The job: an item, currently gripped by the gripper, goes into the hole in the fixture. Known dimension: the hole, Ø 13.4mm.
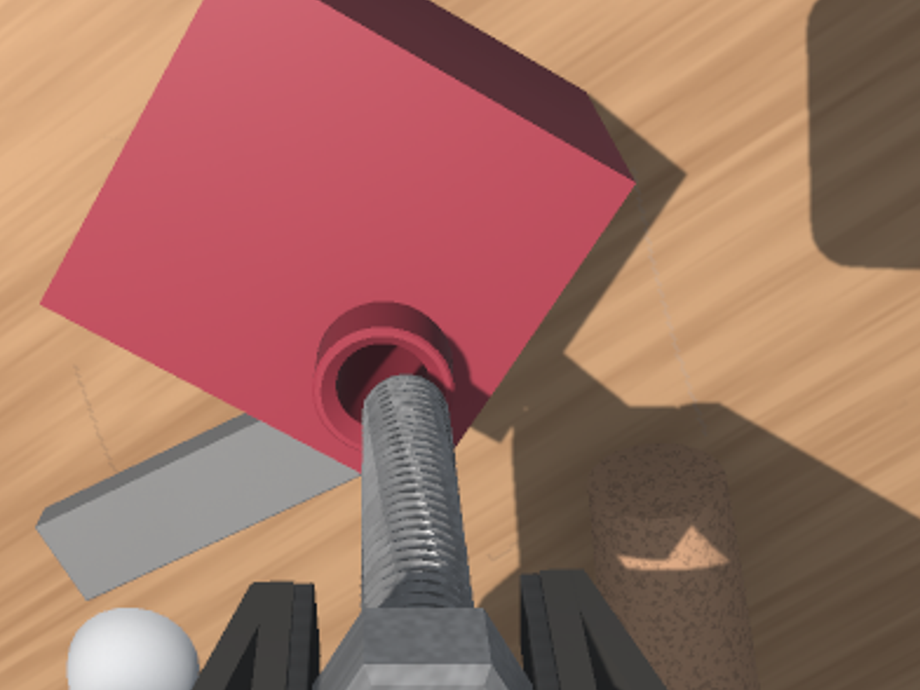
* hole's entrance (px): (383, 393)
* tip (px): (405, 411)
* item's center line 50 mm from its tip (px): (419, 643)
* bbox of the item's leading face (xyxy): [364, 373, 447, 449]
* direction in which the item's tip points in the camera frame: [0.00, -0.26, 0.97]
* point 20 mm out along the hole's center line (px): (379, 470)
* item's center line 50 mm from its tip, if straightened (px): (402, 660)
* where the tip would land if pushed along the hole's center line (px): (405, 402)
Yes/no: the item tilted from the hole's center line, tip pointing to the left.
yes
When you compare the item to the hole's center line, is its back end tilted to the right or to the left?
right
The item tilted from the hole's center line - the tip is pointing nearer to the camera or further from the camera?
further
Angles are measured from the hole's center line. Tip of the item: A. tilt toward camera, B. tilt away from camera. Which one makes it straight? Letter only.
A
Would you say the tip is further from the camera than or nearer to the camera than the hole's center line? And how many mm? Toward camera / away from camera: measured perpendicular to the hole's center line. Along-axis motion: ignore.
further, 1 mm
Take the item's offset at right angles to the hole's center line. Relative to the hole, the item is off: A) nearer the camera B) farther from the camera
B
